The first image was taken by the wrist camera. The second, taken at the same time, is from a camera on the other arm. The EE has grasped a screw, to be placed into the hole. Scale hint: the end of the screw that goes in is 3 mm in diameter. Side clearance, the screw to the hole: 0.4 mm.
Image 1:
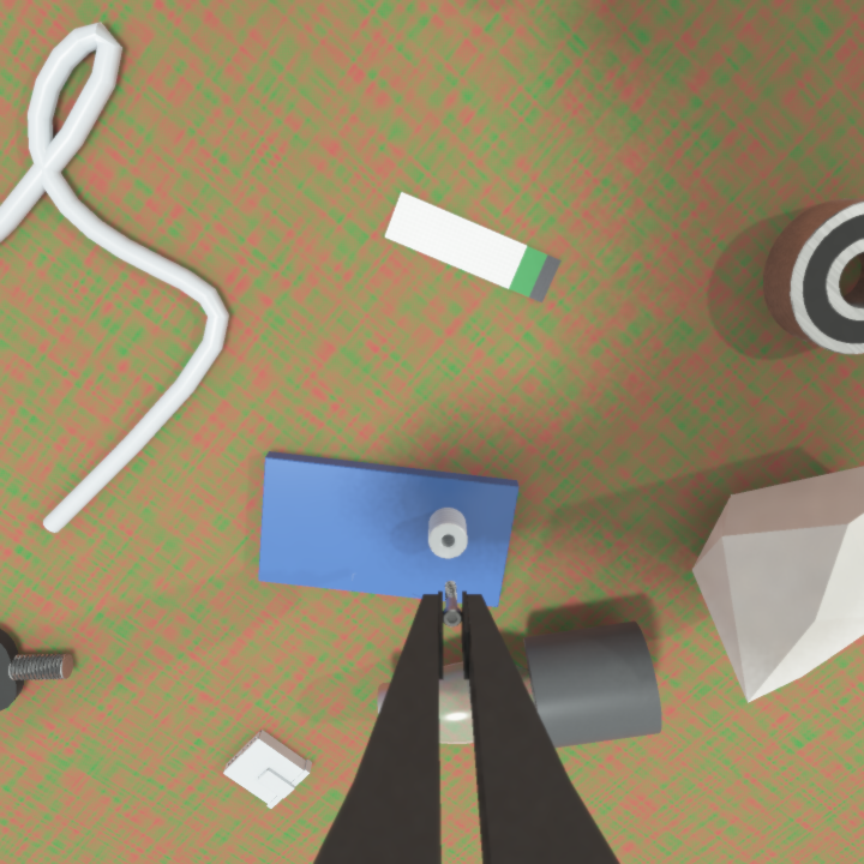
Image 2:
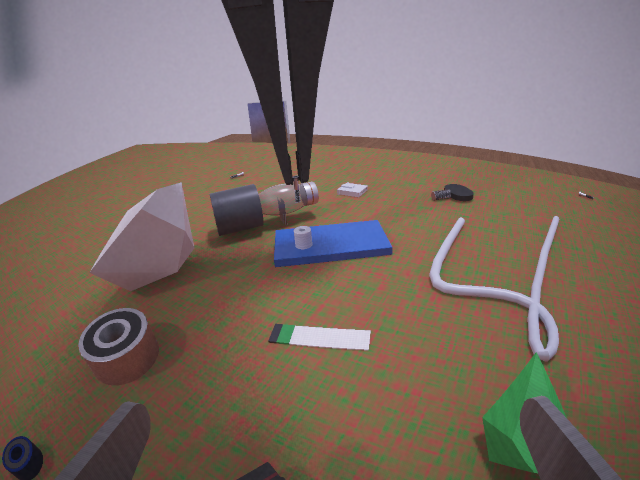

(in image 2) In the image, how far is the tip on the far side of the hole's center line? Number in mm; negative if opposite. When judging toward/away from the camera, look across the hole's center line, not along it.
4
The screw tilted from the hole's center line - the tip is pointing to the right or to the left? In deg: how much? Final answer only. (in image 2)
0°
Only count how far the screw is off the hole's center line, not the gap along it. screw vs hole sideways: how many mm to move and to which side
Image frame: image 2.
1 mm, right
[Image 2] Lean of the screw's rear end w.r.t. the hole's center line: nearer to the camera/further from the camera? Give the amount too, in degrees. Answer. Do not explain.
nearer, 2°
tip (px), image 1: [450, 585]
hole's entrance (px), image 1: [448, 541]
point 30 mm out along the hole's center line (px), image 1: [450, 598]
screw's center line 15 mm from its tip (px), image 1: [452, 615]
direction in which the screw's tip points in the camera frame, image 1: [0.00, -0.29, 0.96]
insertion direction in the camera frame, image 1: [0.00, -0.32, 0.95]
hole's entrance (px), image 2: [302, 229]
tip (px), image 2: [298, 202]
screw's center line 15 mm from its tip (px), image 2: [295, 179]
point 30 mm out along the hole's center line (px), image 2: [297, 183]
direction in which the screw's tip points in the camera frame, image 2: [0.07, 0.86, 0.50]
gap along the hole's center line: 17 mm
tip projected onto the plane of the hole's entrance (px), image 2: [300, 226]
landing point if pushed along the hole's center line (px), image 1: [449, 554]
